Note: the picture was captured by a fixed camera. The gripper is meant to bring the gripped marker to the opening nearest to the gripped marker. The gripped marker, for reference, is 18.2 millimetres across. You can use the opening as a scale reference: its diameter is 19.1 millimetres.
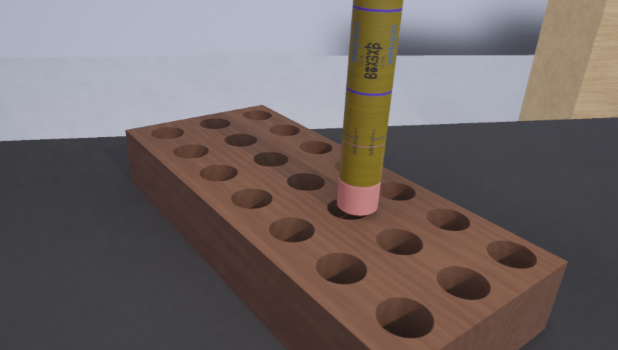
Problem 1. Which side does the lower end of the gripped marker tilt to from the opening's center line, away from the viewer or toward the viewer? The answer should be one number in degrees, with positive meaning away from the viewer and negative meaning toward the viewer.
1
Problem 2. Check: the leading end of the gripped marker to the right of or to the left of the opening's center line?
Right
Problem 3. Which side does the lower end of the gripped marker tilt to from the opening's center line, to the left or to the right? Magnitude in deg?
0°
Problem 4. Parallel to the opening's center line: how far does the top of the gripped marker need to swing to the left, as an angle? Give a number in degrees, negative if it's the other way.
0
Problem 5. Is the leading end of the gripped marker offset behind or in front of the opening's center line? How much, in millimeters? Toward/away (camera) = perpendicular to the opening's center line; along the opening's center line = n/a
In front, 1 mm
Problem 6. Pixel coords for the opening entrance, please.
(348, 208)
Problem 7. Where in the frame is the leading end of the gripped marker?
(357, 206)
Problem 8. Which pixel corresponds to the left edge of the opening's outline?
(327, 206)
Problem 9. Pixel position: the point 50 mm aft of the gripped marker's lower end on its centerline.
(367, 99)
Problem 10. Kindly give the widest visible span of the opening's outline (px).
42 px
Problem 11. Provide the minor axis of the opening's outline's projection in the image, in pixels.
21 px
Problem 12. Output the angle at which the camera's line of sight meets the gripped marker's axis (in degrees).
59°
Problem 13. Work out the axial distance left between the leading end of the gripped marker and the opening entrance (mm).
2 mm
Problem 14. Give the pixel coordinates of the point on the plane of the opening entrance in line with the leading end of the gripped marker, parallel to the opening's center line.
(356, 210)
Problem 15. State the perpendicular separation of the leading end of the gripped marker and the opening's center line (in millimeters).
4 mm
